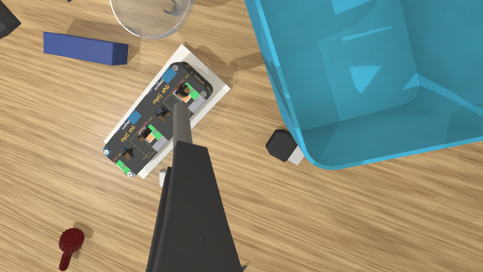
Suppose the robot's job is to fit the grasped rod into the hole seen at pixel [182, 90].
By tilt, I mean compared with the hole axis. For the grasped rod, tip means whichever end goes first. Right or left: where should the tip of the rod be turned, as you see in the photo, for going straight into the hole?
right
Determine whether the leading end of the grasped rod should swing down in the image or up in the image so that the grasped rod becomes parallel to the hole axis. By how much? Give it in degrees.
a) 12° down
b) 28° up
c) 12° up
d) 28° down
a
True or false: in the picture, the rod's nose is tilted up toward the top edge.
True
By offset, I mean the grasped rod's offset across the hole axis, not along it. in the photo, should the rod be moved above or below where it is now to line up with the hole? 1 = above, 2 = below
1
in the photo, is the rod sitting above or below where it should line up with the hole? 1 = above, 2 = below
2
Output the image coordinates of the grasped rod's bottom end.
[180, 107]
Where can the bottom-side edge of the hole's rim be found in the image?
[182, 97]
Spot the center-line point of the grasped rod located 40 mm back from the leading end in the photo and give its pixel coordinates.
[182, 136]
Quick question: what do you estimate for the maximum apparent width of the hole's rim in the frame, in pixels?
14 px
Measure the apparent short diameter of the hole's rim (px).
13 px
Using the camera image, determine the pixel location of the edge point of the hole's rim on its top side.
[182, 84]
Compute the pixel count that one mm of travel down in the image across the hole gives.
1.2
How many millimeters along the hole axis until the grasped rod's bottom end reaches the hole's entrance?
Can't tell exactly from this far: roughly 16 to 36 mm. A closer look would settle it.
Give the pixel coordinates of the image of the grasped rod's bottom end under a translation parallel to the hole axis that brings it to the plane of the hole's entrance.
[189, 100]
